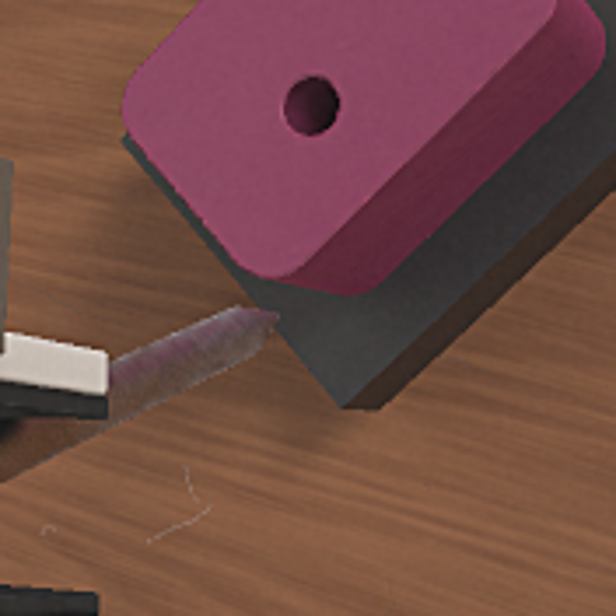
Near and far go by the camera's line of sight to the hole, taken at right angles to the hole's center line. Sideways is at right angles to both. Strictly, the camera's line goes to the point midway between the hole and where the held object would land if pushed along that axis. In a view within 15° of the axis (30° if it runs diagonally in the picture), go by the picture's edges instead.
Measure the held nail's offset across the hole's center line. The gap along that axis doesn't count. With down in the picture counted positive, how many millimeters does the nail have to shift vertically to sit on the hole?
-25 mm
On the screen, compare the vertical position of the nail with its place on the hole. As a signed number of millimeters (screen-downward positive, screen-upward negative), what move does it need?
-25 mm
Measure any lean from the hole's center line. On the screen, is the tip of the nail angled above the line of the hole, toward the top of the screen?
Yes
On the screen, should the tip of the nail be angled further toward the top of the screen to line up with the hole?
No
